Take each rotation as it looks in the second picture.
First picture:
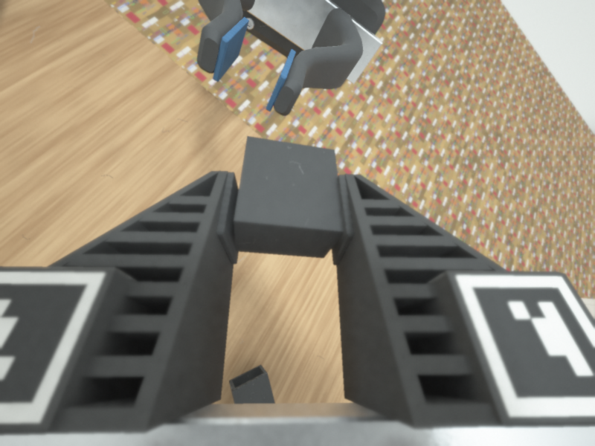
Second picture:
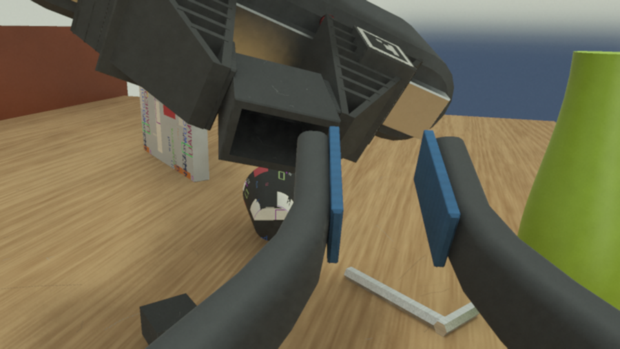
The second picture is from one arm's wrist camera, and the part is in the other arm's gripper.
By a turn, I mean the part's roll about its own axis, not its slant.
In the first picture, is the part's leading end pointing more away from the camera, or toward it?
Away
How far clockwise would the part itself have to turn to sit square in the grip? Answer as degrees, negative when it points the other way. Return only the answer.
9
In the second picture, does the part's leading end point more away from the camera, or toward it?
Toward
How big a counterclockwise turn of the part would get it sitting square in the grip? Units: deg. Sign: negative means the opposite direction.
-9
